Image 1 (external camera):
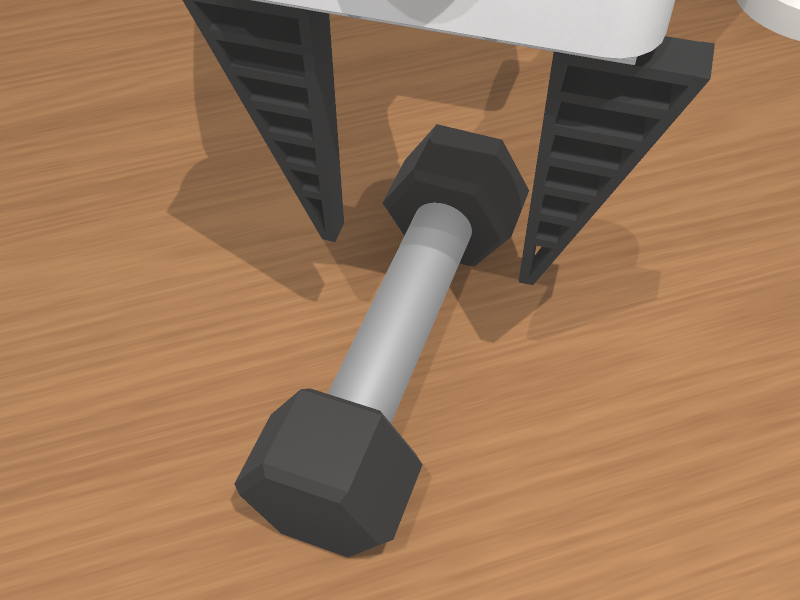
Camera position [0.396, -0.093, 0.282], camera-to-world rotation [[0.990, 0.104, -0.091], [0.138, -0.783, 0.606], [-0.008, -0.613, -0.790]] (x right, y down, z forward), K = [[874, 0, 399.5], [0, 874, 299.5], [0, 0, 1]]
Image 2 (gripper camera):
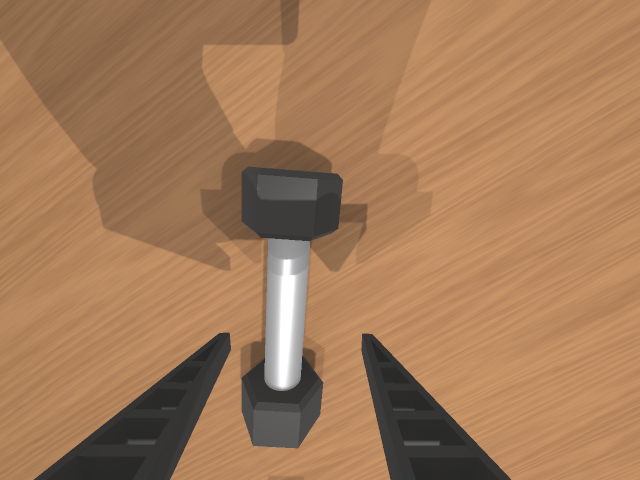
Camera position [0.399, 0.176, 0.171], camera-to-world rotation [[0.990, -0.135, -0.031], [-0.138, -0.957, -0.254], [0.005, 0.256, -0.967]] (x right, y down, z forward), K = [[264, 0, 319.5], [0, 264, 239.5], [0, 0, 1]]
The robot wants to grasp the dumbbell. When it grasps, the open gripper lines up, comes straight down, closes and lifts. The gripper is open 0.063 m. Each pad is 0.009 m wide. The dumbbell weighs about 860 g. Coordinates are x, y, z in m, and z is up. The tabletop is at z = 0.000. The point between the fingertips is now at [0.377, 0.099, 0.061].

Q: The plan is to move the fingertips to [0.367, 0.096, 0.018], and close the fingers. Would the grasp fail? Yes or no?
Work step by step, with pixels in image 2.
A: Open fingertips: [237, 303] and [335, 304]
Their height above the table: 0.018 m
Way in: clear.
The fingers overlap it by 0.018 m from their tips.
Width at the pads: 0.024 m
Once gripped, the pads press on it head-on.
Weight: about 860 g
Center of mass: [286, 309], 0.000 m horizontally from the middle of where it's gripped
The pads can hold that.
Answer: No
